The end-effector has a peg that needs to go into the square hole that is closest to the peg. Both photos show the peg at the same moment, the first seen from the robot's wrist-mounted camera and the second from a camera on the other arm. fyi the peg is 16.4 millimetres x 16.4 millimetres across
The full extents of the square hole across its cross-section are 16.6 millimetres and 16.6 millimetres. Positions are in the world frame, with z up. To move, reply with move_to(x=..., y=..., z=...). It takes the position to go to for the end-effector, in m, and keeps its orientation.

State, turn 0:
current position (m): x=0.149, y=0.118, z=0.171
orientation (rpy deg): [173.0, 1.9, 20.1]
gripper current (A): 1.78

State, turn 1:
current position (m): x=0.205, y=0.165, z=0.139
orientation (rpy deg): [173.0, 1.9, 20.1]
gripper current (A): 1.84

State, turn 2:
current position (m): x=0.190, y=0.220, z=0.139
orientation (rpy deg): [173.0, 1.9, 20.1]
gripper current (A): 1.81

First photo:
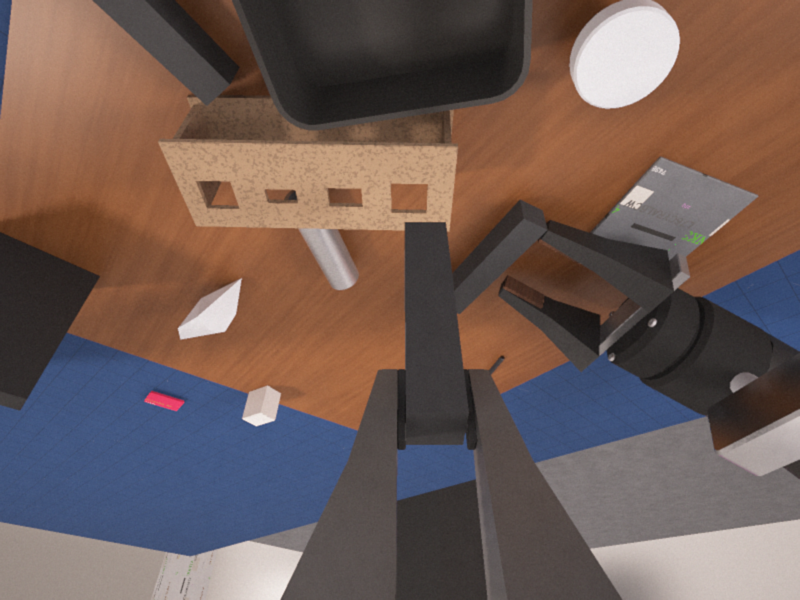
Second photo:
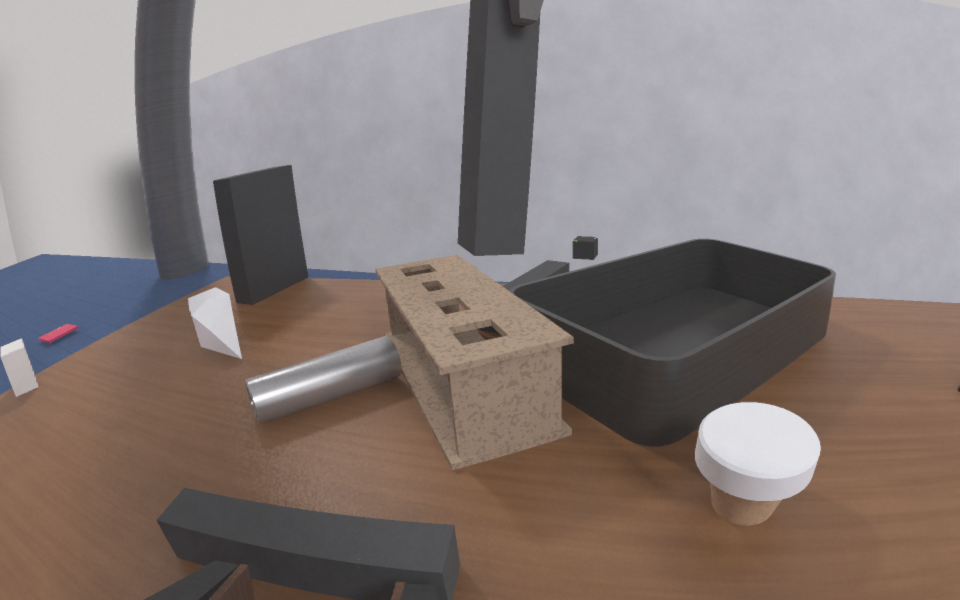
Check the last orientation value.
[173.0, 1.9, 20.1]

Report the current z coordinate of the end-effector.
0.139 m

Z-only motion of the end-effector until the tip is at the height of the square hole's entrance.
move_to(x=0.190, y=0.220, z=0.108)

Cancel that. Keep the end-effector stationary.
move_to(x=0.190, y=0.220, z=0.139)

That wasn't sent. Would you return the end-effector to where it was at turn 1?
move_to(x=0.205, y=0.165, z=0.139)
